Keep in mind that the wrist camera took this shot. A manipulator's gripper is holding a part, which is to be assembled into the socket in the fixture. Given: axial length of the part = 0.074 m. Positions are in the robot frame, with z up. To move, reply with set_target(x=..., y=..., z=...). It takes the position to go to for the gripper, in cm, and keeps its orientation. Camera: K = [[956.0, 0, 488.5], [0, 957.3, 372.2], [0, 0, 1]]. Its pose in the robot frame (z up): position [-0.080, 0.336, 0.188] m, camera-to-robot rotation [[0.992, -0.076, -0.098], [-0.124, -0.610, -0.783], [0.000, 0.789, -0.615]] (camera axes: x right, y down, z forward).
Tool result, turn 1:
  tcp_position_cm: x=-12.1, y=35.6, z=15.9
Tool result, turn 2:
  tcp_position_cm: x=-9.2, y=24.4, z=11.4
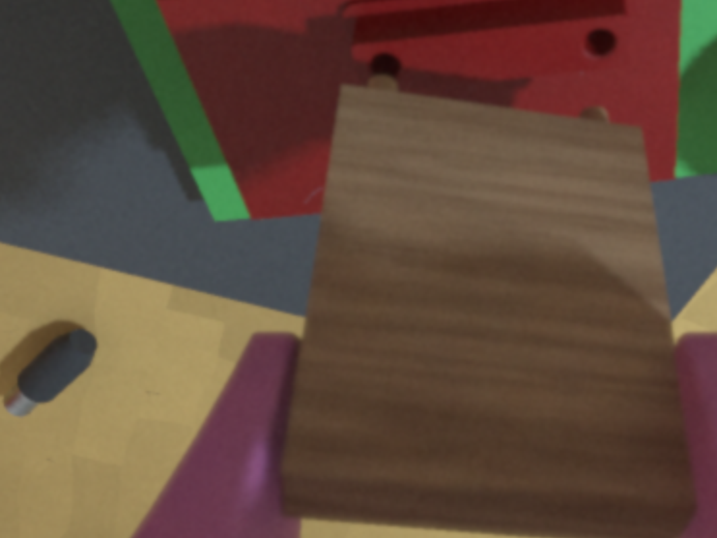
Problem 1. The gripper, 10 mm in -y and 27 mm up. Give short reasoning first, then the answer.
Now at x=-9.2, y=24.4, z=11.4
Move by x=0.0, y=-1.0, z=2.7
x: -9.2 + 0.0 = -9.2
y: 24.4 - 1.0 = 23.4
z: 11.4 + 2.7 = 14.1
=> set_target(x=-9.2, y=23.4, z=14.1)

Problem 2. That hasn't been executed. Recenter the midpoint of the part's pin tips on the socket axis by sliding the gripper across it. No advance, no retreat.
set_target(x=-9.1, y=24.9, z=11.4)
